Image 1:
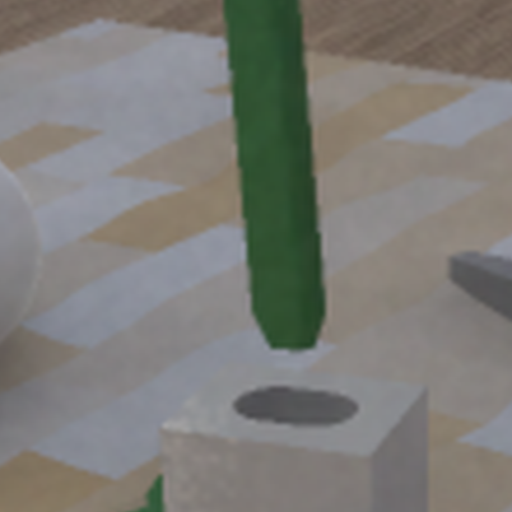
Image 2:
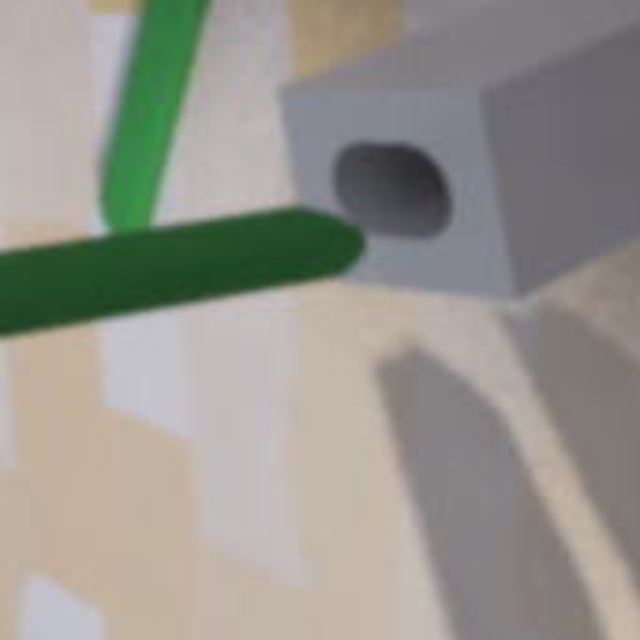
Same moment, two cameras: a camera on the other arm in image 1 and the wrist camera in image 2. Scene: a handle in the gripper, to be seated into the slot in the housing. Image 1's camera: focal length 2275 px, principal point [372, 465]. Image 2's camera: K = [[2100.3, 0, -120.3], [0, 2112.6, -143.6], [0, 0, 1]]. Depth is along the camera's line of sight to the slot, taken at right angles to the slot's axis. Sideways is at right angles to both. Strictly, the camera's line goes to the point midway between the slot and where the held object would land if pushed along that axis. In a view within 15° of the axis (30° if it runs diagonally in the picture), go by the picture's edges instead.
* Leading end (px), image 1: [292, 347]
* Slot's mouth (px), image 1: [295, 406]
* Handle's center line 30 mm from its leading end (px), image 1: [269, 87]
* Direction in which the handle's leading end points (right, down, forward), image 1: [0.08, 0.97, 0.25]
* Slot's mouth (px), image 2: [390, 190]
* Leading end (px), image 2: [346, 236]
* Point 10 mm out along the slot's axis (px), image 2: [327, 219]
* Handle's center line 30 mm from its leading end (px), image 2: [102, 277]
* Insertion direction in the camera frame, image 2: [0.77, -0.19, 0.61]
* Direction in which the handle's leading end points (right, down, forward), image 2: [0.86, -0.03, 0.51]
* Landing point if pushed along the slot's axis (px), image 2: [399, 210]
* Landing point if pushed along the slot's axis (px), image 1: [294, 414]

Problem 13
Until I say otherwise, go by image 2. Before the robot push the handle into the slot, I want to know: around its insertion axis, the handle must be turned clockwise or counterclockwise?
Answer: Counterclockwise

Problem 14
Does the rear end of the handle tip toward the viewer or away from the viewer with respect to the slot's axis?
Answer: Away

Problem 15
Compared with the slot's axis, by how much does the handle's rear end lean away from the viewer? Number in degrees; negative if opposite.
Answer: 3

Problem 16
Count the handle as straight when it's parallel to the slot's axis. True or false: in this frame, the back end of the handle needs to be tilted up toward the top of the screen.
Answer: False

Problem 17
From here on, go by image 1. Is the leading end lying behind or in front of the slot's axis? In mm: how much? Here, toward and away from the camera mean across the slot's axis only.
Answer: In front, 2.2 mm

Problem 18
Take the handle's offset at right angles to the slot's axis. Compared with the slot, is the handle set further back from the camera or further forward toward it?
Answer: Further forward
